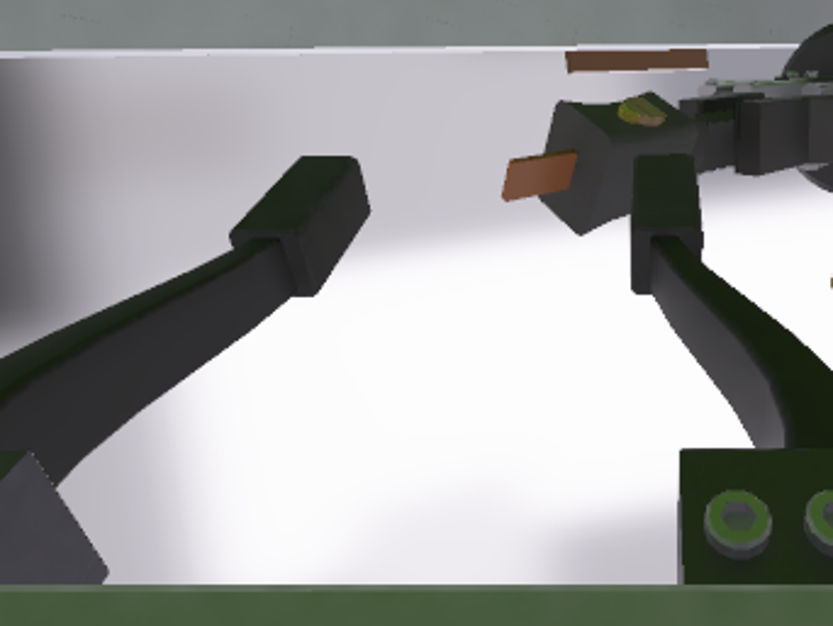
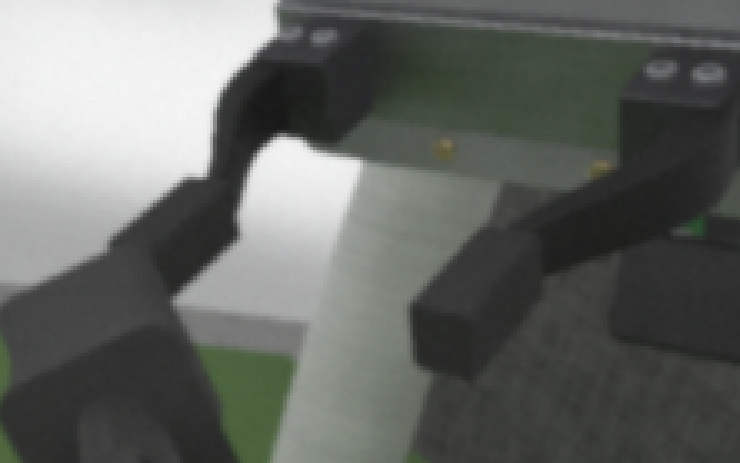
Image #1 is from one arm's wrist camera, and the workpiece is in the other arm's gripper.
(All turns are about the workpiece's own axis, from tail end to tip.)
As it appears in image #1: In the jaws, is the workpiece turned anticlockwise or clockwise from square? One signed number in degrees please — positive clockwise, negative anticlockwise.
25

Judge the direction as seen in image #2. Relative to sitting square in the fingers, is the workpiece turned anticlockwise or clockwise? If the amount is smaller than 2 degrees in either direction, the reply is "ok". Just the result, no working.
anticlockwise

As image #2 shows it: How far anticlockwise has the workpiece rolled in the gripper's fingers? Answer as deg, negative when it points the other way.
25

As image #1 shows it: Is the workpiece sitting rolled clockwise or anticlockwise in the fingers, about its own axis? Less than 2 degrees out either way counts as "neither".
clockwise
